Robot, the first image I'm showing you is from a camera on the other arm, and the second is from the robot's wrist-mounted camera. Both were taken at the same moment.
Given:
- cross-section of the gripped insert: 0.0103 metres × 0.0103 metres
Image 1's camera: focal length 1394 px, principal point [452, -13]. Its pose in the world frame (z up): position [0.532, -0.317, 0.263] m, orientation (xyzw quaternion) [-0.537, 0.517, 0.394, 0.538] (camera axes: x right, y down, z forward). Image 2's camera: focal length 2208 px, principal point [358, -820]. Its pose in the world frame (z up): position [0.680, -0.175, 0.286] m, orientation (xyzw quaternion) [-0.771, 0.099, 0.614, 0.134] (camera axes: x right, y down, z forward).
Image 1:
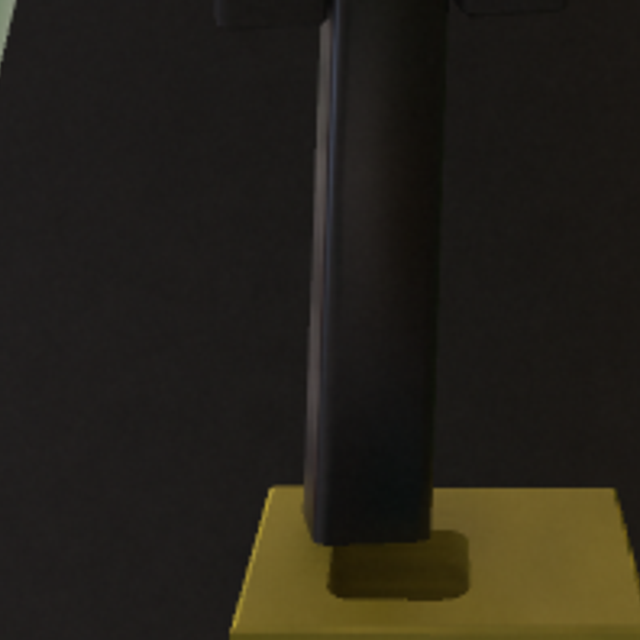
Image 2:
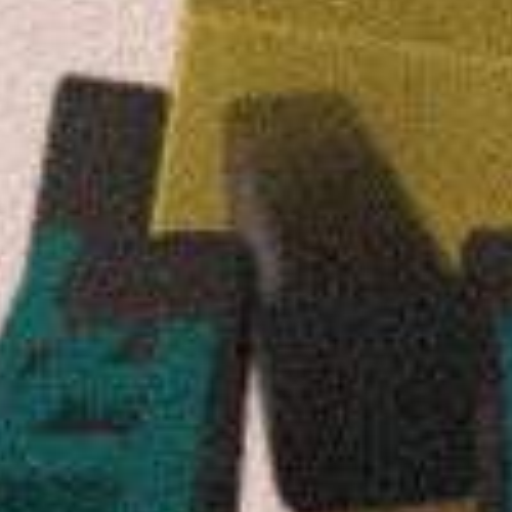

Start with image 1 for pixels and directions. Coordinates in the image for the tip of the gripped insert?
[365, 523]
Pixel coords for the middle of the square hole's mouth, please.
[400, 563]
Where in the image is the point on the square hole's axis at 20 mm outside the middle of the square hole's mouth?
[400, 333]
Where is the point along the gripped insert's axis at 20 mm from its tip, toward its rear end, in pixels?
[373, 294]
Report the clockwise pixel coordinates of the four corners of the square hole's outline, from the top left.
[335, 528], [468, 529], [470, 600], [324, 600]
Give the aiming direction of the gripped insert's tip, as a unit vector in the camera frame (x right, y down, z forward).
[-0.03, 1.00, -0.04]
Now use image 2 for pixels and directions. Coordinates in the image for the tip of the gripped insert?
[291, 166]
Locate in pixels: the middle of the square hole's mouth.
[323, 234]
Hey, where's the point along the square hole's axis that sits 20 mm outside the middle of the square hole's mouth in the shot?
[332, 338]
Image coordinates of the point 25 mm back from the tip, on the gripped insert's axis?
[316, 233]
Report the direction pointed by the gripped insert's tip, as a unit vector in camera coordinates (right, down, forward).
[-0.09, 0.25, 0.96]
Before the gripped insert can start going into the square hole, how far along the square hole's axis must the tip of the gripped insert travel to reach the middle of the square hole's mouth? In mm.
1 mm
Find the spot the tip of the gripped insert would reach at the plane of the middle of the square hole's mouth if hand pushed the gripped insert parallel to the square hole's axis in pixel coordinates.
[291, 161]
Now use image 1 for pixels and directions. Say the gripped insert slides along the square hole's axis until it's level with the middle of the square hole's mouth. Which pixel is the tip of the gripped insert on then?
[365, 534]
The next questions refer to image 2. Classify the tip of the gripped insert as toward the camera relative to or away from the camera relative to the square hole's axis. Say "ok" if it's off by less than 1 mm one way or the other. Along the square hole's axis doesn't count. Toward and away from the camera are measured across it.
Toward
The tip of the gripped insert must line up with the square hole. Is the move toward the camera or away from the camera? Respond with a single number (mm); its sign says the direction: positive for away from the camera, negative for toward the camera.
5
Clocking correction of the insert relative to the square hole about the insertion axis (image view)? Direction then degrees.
CW 12 deg
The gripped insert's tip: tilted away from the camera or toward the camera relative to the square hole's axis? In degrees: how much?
7 deg away
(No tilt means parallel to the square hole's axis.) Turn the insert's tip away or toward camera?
toward
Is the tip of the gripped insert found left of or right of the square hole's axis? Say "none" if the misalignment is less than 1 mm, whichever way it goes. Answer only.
Left
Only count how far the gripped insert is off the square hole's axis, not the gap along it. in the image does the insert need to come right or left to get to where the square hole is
right
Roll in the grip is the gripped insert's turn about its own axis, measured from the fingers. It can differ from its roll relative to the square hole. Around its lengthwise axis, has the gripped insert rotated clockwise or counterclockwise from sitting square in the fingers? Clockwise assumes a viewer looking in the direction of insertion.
Counterclockwise
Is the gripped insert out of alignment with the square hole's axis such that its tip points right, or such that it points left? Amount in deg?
3 deg left
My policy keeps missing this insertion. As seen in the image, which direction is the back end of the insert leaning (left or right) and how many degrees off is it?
Right, 3 degrees
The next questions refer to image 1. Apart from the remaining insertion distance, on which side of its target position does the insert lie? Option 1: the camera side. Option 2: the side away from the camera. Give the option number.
2
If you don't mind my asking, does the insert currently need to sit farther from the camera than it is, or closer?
closer
